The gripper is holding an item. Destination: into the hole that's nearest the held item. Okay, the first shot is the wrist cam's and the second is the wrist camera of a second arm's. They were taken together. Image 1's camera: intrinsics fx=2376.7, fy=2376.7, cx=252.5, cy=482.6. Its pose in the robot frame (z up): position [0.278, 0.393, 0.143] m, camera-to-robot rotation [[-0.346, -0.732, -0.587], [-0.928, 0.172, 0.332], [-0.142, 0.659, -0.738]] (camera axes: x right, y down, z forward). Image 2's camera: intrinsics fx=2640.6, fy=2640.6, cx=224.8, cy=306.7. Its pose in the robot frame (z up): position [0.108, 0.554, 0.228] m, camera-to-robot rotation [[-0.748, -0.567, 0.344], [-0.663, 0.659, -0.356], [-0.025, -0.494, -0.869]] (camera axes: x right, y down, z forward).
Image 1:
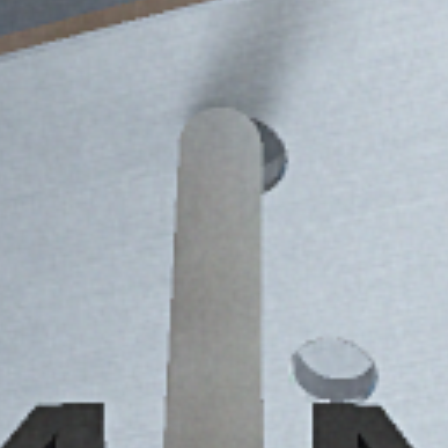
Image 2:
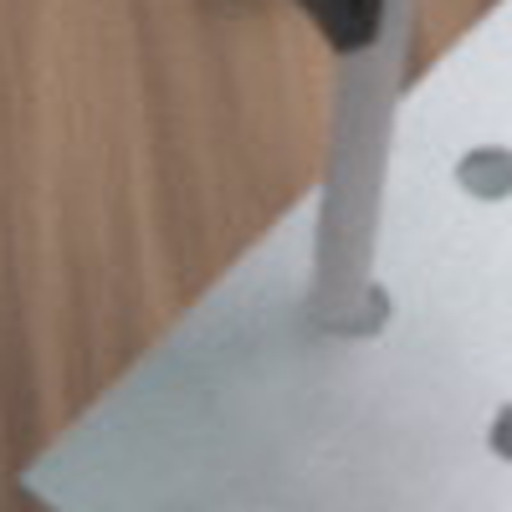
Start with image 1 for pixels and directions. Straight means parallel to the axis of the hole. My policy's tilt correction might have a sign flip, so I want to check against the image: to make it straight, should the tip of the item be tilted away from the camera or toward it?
The tip should be tilted toward the camera.
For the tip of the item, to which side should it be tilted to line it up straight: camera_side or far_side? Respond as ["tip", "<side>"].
["tip", "camera_side"]
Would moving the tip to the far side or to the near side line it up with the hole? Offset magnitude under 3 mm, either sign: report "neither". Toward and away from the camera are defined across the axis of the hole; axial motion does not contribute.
neither
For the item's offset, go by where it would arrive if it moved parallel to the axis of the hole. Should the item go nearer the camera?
No
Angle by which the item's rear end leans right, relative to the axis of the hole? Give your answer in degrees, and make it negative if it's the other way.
7
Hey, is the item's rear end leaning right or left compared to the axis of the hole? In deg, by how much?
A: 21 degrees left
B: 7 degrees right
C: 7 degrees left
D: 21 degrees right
B
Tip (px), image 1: [220, 144]
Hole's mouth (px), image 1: [239, 156]
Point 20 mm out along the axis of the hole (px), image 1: [197, 317]
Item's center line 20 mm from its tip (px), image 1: [217, 282]
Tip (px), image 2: [337, 299]
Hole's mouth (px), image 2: [355, 307]
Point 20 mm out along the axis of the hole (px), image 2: [359, 204]
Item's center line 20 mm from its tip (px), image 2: [355, 169]
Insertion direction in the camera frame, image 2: [0.03, 0.49, 0.87]
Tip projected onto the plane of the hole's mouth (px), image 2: [336, 302]
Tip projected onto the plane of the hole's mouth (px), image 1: [221, 139]
